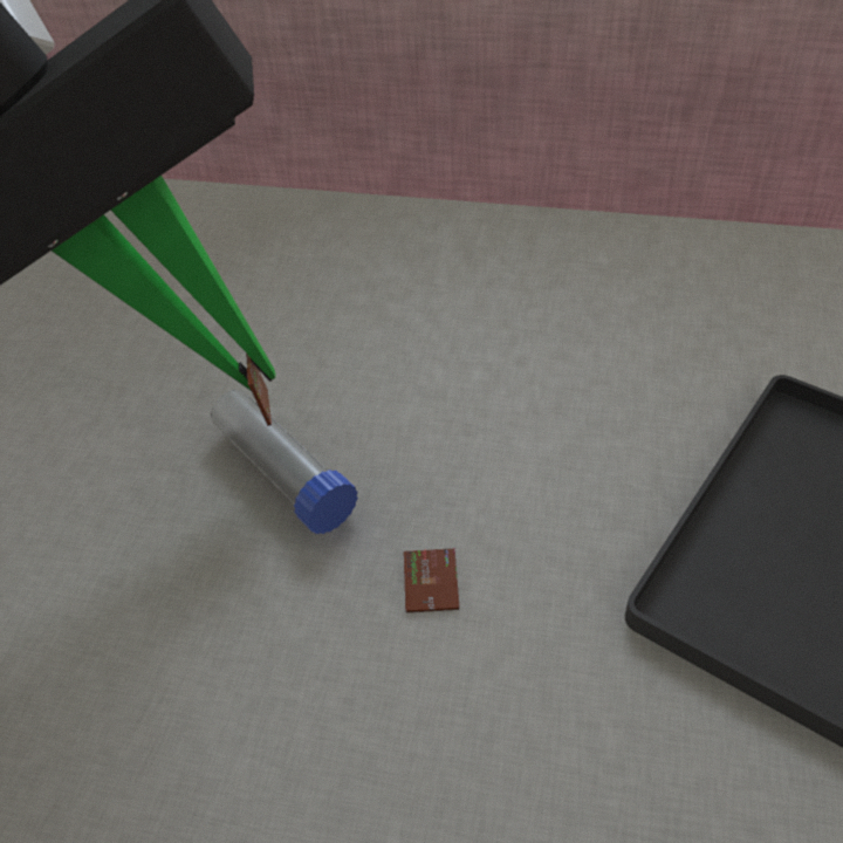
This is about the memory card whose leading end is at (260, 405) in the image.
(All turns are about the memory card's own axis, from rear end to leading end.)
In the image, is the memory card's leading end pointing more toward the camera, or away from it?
Toward
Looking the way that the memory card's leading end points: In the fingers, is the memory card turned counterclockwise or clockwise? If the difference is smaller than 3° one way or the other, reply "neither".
Counterclockwise
